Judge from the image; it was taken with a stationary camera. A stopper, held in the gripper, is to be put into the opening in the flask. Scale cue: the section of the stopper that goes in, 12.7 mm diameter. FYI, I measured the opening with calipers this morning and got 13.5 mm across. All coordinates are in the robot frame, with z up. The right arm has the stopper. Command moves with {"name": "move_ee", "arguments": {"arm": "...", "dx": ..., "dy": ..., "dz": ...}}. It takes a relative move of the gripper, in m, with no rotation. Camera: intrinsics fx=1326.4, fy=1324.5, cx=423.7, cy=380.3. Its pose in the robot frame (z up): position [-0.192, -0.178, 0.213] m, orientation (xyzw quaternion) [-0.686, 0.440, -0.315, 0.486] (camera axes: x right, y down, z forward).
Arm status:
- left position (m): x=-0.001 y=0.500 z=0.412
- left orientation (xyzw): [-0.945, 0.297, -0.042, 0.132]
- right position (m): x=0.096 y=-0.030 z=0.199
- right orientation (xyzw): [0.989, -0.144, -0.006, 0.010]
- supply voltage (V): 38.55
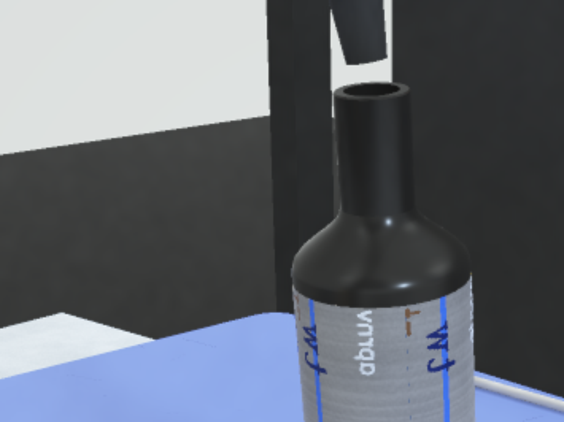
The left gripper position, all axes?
x=-0.001 y=0.500 z=0.412
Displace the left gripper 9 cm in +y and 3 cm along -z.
{"name": "move_ee", "arguments": {"arm": "left", "dx": 0.000, "dy": 0.090, "dz": -0.030}}
